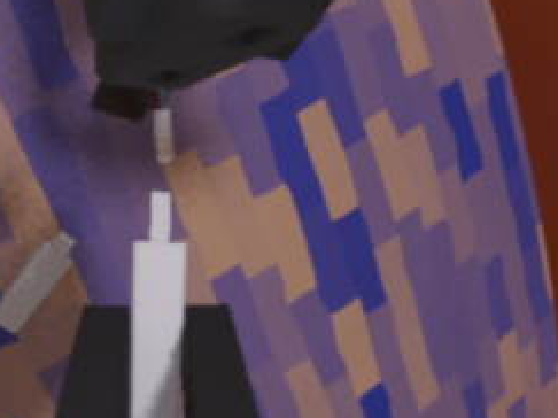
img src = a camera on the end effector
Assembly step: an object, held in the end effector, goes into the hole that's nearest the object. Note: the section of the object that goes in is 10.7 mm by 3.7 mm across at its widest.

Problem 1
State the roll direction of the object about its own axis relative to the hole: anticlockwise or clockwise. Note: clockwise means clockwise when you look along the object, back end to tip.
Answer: Anticlockwise
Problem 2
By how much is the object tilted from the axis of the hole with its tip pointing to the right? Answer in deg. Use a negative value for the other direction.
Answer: 2
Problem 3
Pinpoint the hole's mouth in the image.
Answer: (165, 78)
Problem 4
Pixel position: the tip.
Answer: (161, 194)
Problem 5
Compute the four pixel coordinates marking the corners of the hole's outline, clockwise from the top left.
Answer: (142, 83), (166, 71), (189, 73), (163, 85)
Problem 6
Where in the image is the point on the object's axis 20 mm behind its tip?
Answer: (158, 289)
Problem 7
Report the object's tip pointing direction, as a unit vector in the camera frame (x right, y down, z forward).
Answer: [0.03, -0.97, 0.24]
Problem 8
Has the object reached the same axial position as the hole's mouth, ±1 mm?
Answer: No
